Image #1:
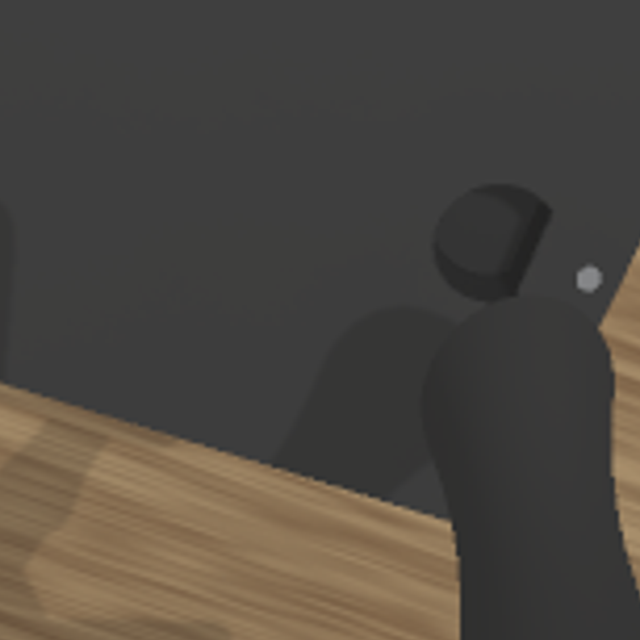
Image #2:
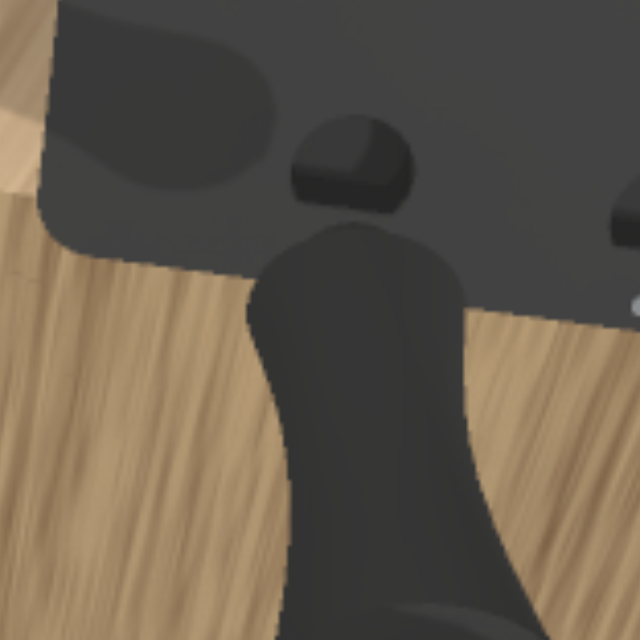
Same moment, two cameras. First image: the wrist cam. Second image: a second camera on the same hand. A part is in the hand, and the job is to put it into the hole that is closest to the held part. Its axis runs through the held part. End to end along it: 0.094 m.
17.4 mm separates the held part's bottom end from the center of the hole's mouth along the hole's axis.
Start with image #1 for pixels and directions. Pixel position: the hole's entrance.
(496, 246)
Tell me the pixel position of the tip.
(511, 360)
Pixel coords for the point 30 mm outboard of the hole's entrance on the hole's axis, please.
(523, 426)
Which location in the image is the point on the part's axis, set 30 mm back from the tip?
(545, 591)
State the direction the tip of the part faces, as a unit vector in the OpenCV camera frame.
[0.03, -0.57, 0.82]
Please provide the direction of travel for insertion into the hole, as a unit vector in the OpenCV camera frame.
[0.03, -0.57, 0.82]
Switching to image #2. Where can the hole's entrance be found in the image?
(352, 175)
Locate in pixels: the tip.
(350, 275)
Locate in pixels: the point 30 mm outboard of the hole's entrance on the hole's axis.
(384, 355)
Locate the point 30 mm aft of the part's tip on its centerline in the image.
(386, 505)
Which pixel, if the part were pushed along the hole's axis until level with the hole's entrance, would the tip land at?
(335, 179)
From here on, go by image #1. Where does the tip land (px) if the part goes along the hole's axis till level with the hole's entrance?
(497, 262)
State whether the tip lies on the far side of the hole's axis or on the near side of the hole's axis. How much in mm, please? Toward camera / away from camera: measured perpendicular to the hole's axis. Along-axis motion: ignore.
far side, 1.4 mm
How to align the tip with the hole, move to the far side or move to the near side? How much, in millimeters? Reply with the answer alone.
near side, 1.4 mm
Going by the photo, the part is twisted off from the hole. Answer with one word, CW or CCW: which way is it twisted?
CCW
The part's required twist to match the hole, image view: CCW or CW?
CW
